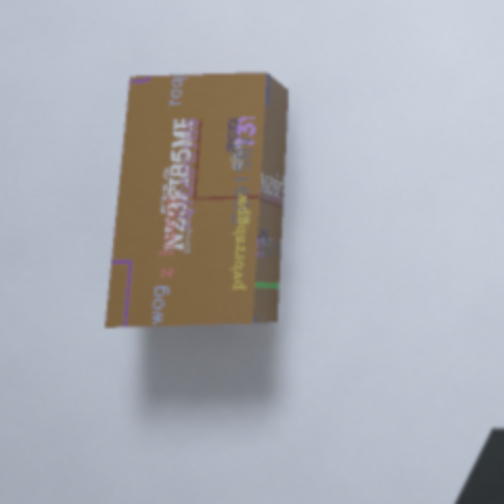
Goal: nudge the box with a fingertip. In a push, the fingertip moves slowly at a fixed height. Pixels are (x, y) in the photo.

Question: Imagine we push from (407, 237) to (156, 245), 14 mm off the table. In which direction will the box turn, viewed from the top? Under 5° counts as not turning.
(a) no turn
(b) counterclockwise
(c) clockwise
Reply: c
